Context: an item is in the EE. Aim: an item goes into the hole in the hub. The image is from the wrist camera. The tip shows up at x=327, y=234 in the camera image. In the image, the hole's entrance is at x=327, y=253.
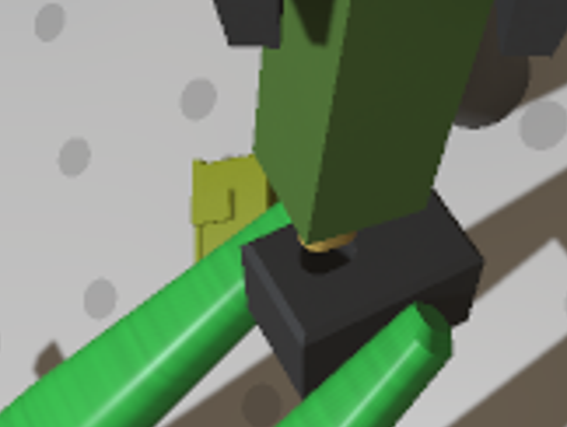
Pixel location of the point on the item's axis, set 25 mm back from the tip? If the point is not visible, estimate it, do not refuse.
x=365, y=49
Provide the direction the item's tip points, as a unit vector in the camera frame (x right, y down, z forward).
[-0.14, 0.47, 0.87]
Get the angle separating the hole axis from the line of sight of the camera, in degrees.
33 degrees
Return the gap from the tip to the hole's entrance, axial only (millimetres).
12.4 mm
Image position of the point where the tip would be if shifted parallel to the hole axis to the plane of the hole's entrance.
x=325, y=294
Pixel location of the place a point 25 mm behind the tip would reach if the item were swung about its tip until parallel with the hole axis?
x=331, y=65
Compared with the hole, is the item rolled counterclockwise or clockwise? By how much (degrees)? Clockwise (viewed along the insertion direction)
clockwise, 3 degrees
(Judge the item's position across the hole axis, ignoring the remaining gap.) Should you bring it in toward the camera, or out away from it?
Out away from it
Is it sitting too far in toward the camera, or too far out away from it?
Too far in toward the camera
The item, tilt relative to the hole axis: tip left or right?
left
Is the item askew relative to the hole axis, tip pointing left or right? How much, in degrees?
left, 7 degrees
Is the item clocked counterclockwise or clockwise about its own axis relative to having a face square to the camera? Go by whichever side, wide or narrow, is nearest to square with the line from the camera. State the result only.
counterclockwise
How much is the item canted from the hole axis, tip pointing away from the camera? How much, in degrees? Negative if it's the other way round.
-5
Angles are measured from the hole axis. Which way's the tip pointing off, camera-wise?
Toward the camera.
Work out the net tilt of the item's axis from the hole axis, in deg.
8 degrees
